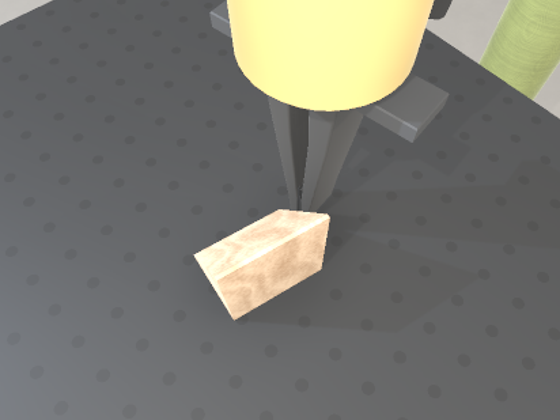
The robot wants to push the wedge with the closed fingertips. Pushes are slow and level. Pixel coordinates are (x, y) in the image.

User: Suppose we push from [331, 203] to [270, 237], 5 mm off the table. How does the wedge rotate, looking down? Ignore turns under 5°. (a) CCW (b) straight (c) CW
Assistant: a
